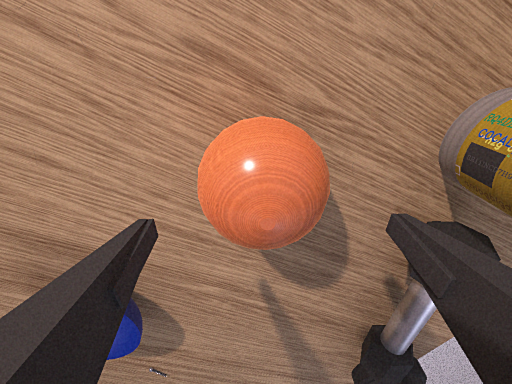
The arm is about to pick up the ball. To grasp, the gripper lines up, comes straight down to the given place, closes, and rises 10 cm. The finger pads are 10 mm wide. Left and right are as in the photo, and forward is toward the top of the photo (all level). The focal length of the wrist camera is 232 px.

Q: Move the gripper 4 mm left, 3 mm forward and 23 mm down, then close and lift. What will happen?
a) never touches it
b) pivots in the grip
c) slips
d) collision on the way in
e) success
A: e
